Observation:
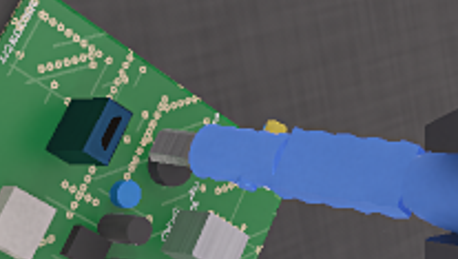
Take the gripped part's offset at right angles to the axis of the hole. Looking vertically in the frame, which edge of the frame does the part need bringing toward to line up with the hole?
The top edge

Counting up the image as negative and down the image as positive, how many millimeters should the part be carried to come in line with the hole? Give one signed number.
-1.4 mm

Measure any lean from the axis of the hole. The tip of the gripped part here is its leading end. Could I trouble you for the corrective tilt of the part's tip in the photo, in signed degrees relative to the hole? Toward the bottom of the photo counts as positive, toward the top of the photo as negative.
+5°

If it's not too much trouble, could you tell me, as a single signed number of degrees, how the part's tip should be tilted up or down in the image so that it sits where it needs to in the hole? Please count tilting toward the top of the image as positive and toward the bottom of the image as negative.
-5°

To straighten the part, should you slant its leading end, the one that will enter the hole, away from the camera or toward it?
away

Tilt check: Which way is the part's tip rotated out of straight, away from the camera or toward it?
The tip is rotated 9° toward the camera.

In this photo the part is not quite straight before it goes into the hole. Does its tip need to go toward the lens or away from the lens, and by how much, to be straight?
Away from the lens, 9°
